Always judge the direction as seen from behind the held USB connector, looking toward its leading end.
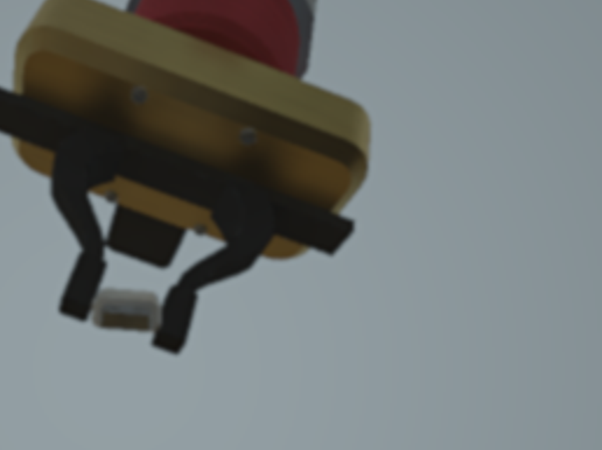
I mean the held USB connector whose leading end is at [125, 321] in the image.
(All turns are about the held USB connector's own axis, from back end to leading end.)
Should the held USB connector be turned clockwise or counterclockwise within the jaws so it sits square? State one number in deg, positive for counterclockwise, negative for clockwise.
15.6
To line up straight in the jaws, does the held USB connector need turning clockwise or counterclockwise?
Counterclockwise
